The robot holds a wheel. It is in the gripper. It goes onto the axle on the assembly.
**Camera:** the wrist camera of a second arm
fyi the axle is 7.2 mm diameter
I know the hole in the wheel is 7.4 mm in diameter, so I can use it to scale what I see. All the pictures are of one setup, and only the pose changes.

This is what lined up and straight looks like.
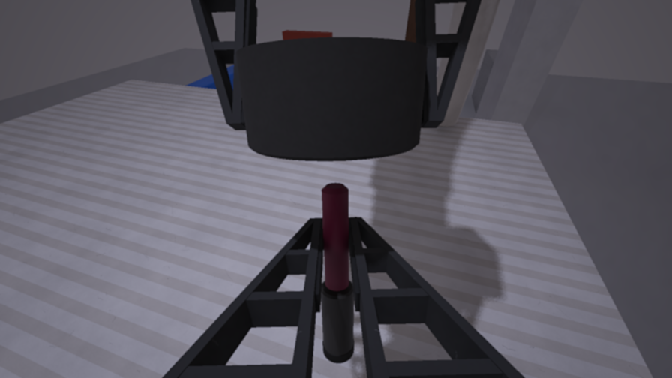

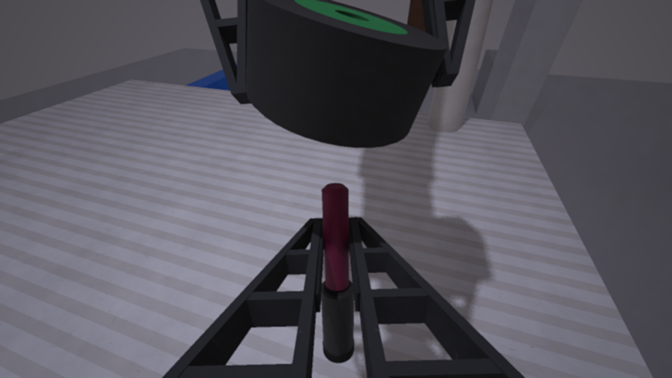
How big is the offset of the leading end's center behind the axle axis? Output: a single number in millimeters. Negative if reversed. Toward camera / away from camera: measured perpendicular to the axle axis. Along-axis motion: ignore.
4.0

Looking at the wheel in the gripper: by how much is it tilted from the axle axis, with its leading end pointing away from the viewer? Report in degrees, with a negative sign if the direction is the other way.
20
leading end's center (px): (331, 105)
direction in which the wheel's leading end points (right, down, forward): [-0.23, 0.75, 0.62]

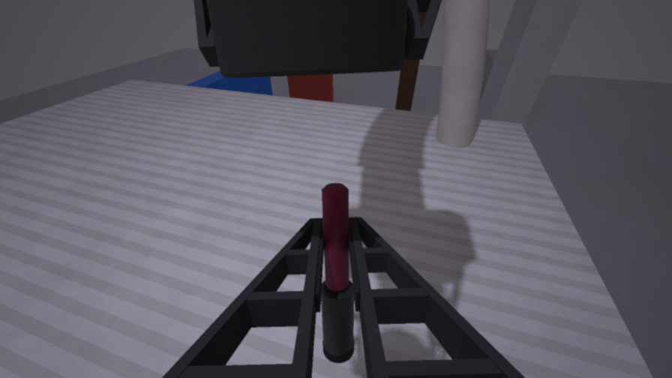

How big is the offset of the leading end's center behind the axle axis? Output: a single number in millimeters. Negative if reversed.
1.8

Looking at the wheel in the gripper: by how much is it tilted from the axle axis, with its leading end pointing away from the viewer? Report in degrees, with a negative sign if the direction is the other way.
4
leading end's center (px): (314, 74)
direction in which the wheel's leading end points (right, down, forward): [0.04, 0.91, 0.41]

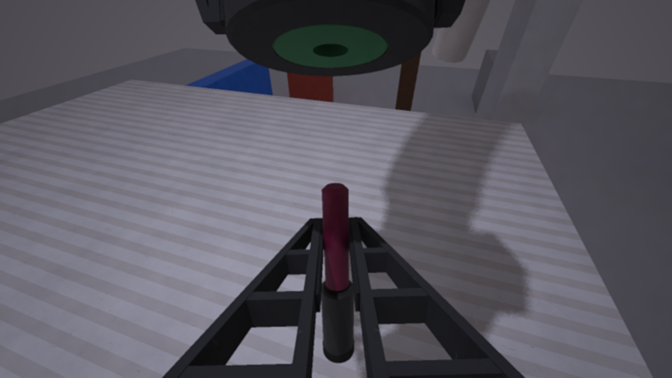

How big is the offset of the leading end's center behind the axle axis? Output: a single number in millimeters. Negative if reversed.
-3.6

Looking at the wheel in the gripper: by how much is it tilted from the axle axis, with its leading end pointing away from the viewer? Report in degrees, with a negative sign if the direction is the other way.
-11
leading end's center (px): (330, 50)
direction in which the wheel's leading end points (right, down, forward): [0.01, 0.99, 0.15]

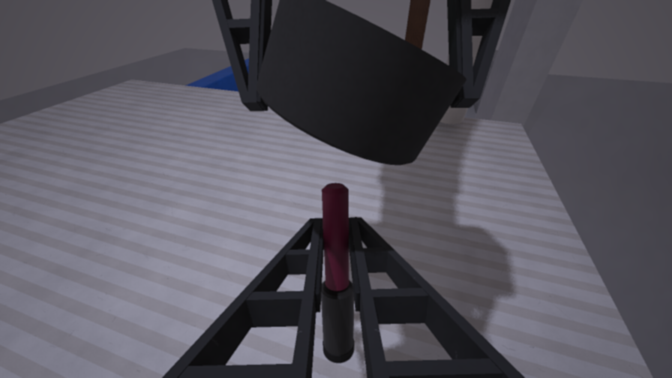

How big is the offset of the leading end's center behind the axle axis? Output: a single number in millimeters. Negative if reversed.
0.5

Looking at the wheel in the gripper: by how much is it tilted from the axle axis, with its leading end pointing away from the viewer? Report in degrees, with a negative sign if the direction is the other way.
10
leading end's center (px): (339, 120)
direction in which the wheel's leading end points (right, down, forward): [-0.40, 0.79, 0.46]
